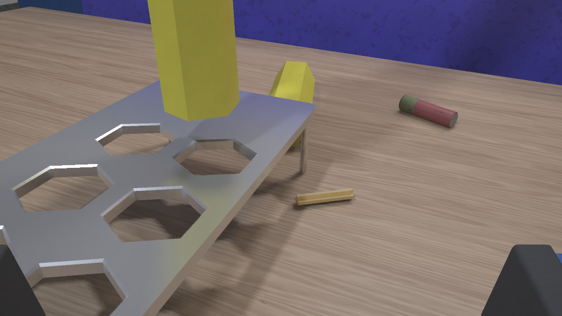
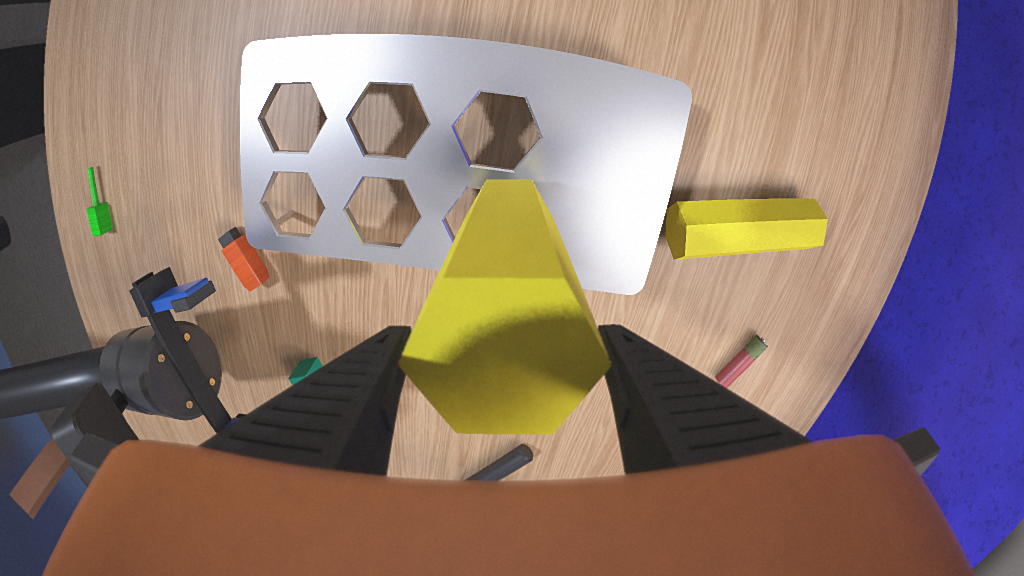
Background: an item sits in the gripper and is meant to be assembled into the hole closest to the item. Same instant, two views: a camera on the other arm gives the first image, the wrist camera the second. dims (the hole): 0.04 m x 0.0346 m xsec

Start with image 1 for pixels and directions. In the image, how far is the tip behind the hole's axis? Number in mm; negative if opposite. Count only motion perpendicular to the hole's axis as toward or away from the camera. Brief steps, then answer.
Image 1: tip at [202, 106], hole at [215, 155]
Image 2: tip at [509, 216], hole at [484, 225]
Let g be the gap along the axis, d the offset away from image 1's camera, and s the offset to the right in image 1
s ≈ -5.3 mm
In image 1 it looks 24.9 mm out along the axis: 0.88 g + 0.48 d + 0.01 s = 24.9
In image 2 it looks 9.7 mm across the axis (right is positive): 0.85 d + 0.53 s = 9.7
Solving: g = 20.3 mm, d = 14.7 mm
Final answer: 14.7
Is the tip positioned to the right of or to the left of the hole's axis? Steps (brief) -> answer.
Tip at [202, 106], hole at [215, 155]
Gap along the axis ≈ 20.3 mm
Pushed straight in, it lands at [204, 142]
Its miss has a component of 10.5 px to the left
Scale that way ≈ 1.99 px/mm
Offset = 10.5 / 1.99 = 5.3 mm
Final answer: Left
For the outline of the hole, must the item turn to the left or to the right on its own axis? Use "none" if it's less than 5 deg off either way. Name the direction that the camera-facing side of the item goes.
Left
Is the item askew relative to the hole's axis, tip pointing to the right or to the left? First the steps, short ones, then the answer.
Tip at [202, 106]
30 mm back along its center line: [196, 46]
If it were straight, that would be at [200, 46]
The difference has a component of 4.0 px to the left
At about 2.17 px/mm, that's 4.0 / 2.17 = 1.8 mm
Its rear end leans asin(1.8 / 30) = 3° that way, so its tip points to the right
Final answer: Right
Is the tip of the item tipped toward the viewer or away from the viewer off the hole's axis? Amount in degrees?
Toward, 1 deg
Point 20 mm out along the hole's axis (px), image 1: [214, 118]
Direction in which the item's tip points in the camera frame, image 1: [0.02, 0.88, 0.48]
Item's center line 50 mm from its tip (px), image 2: [507, 253]
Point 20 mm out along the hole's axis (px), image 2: [481, 239]
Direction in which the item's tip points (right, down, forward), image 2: [0.01, -0.41, 0.91]
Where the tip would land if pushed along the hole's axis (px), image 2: [508, 204]
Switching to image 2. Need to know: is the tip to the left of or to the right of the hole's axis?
Right
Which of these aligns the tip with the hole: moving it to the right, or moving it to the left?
Left
